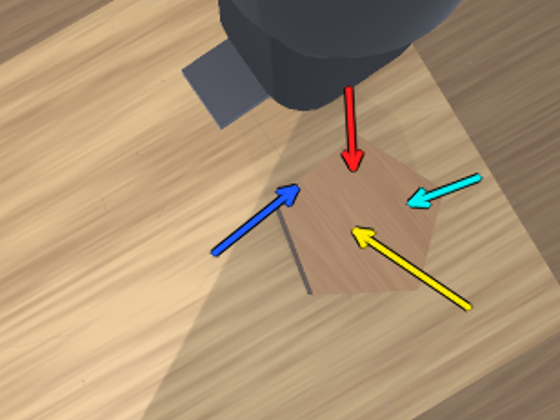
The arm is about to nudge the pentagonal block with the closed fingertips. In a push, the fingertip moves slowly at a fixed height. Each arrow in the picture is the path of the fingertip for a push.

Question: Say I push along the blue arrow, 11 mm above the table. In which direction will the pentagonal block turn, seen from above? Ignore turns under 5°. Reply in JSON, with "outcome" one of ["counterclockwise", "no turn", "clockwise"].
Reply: {"outcome": "clockwise"}
